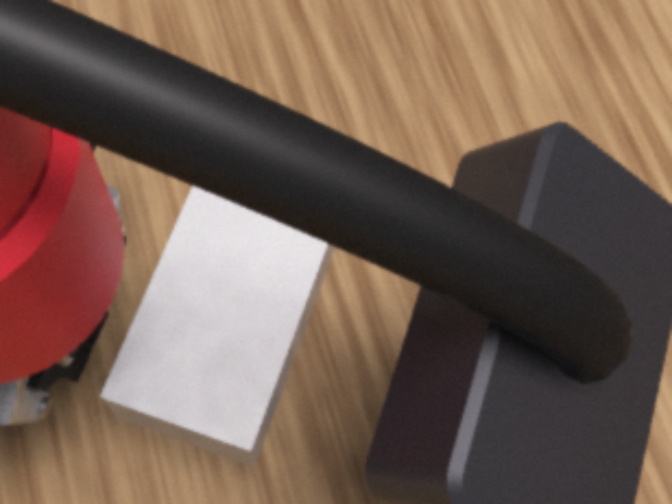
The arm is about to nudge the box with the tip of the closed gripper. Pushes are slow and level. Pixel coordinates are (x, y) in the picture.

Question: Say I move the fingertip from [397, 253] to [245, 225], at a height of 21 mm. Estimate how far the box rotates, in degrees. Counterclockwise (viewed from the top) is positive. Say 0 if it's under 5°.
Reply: 37

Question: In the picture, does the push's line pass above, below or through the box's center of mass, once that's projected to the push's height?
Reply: Above it

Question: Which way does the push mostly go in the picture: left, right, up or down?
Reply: left
